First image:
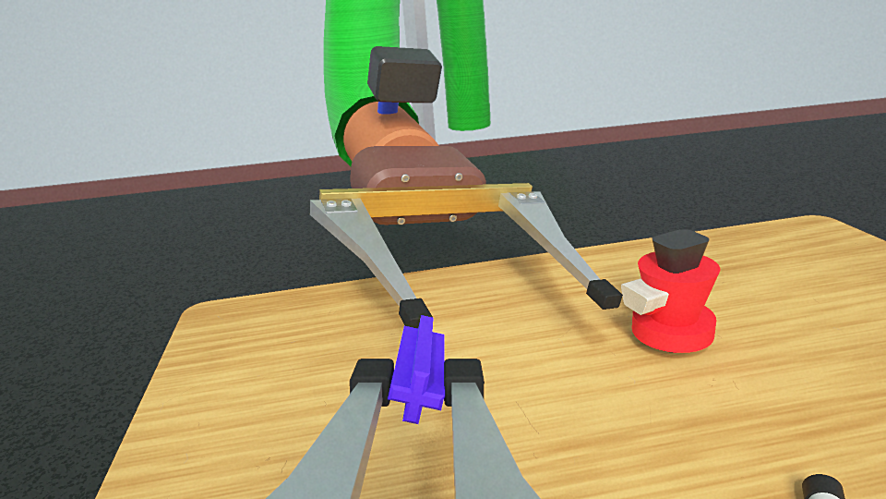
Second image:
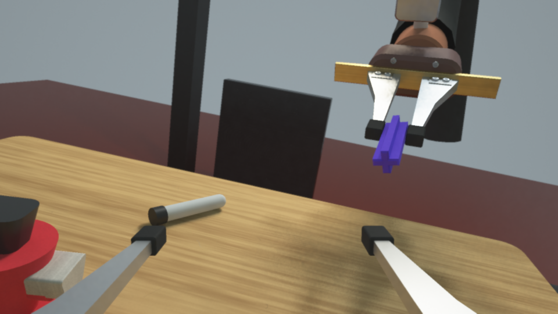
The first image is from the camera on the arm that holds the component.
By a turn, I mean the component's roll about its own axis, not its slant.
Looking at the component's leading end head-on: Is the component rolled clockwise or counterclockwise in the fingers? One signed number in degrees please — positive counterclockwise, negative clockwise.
12
